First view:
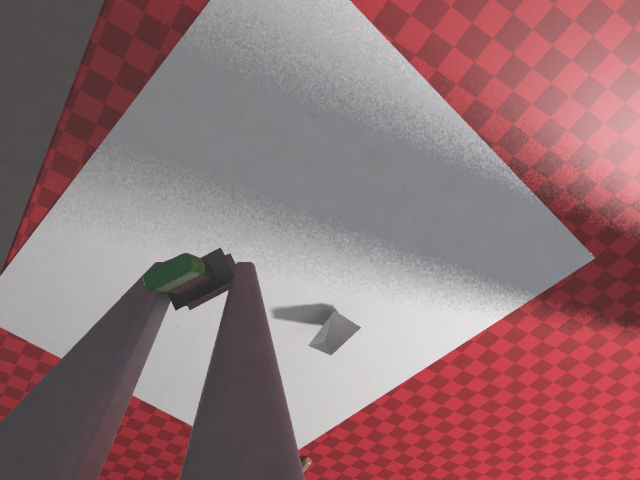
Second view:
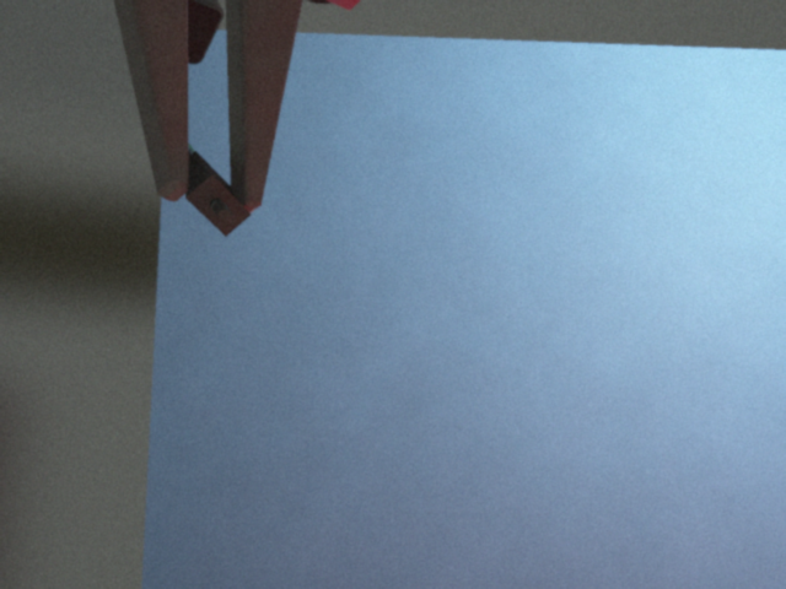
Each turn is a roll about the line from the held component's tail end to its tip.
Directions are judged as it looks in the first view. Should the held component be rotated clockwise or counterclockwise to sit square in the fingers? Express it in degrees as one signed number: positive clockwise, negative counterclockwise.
28
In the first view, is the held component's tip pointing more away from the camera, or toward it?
away
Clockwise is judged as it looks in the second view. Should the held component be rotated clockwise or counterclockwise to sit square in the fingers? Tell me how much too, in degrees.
counterclockwise, 28°
